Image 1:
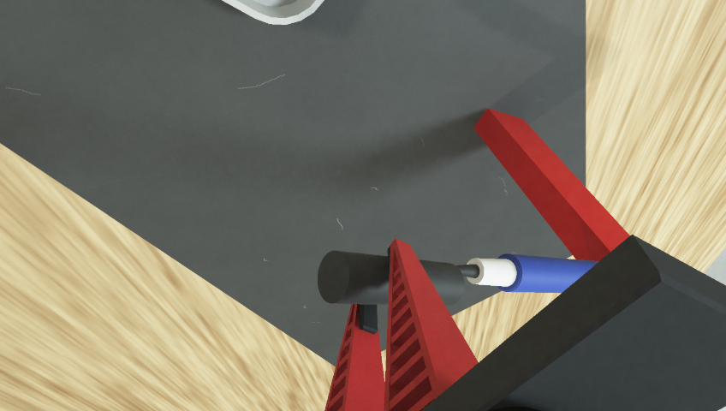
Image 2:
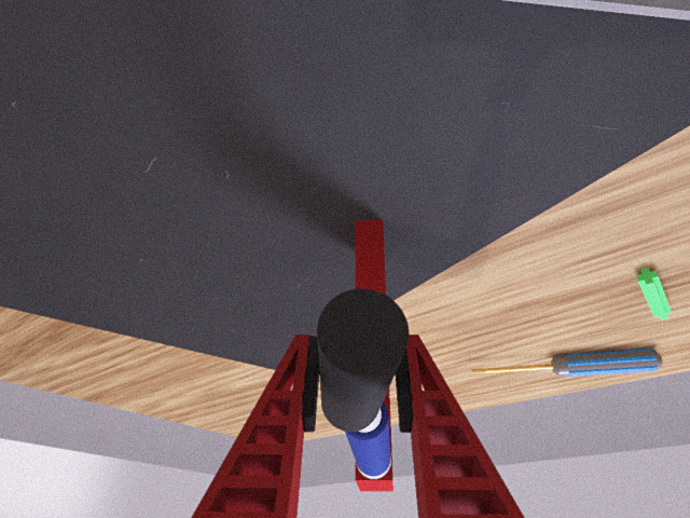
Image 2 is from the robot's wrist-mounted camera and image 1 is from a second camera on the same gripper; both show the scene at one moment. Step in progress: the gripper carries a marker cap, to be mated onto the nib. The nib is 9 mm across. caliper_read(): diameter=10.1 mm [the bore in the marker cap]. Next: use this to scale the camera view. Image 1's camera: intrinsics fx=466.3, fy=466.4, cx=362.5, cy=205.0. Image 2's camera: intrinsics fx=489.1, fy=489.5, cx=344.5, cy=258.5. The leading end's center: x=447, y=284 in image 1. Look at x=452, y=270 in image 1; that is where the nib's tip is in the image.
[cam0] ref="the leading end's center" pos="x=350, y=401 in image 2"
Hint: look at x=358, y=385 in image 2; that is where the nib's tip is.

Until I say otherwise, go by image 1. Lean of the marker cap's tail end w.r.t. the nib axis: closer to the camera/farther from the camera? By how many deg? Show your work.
Leading end at x=447, y=284
30 mm back along its center line: x=371, y=279
If it were straight, that would be at x=362, y=281
The difference has a component of 8.5 px closer to the camera
At about 2.12 px/mm, that's 8.5 / 2.12 = 4.0 mm
Its tail end leans asin(4.0 / 30) = 8° that way, so its leading end points farther from the camera
=> closer, 8°
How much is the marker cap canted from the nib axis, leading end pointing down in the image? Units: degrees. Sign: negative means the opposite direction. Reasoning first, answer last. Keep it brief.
Leading end at x=447, y=284
30 mm back along its center line: x=371, y=279
If it were straight, that would be at x=362, y=281
The difference has a component of 3.0 px up in the image
At about 3.93 px/mm, that's 3.0 / 3.93 = 0.8 mm
Its tail end leans asin(0.8 / 30) = 2° that way, so its leading end points down in the image
=> 2
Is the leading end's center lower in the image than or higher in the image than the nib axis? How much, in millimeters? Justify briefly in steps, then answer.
Leading end at x=447, y=284, nib at x=452, y=270
Gap along the axis ≈ 3.2 mm
Pushed straight on, it lands at x=455, y=284
Its miss has a component of 14.3 px down in the image
Scale that way ≈ 3.36 px/mm
Offset = 14.3 / 3.36 = 4.3 mm
=> lower, 4.3 mm
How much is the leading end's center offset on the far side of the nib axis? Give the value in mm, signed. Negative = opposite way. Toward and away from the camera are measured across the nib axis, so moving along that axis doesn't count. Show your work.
Image 1: leading end at x=447, y=284, nib at x=452, y=270
Image 2: leading end at x=350, y=401, nib at x=358, y=385
Let g be the gap along the axis, d the offset away from image 1's camera, and s the offset downward in image 1
s ≈ 4.3 mm
In image 1 it looks 1.1 mm out along the axis: 0.73 g + 0.69 d - 0.01 s = 1.1
In image 2 it looks -2.2 mm across the axis (right is positive): -0.63 d - 0.78 s = -2.2
Solving: g = 3.3 mm, d = -1.8 mm
=> -1.8
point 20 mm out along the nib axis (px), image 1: x=399, y=267
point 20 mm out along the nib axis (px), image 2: x=351, y=351
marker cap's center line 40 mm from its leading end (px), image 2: x=362, y=336
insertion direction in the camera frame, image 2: [0.09, 0.54, 0.84]
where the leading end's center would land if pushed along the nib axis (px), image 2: x=351, y=405
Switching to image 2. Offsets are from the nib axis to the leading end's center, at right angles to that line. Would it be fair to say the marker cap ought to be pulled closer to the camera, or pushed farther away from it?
pushed
